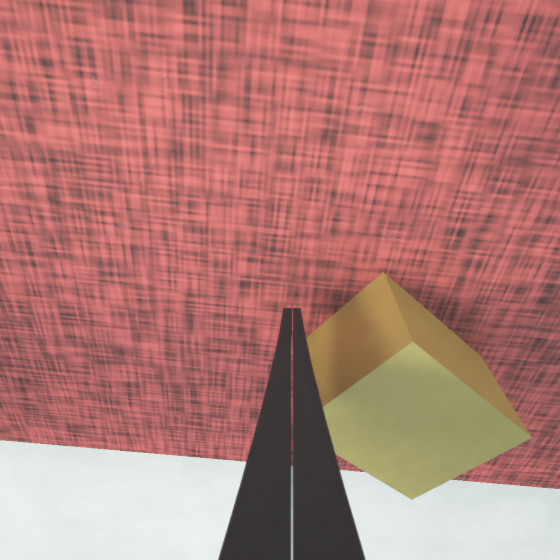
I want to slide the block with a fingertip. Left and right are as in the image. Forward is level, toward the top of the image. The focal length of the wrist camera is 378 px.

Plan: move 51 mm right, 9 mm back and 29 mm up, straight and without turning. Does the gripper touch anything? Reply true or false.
true

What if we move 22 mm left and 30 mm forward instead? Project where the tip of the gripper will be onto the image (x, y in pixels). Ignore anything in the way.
(217, 230)

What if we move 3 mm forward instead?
(292, 307)

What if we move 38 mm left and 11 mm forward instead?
(173, 284)

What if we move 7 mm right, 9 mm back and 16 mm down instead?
(310, 310)

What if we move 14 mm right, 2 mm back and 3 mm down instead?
(333, 316)
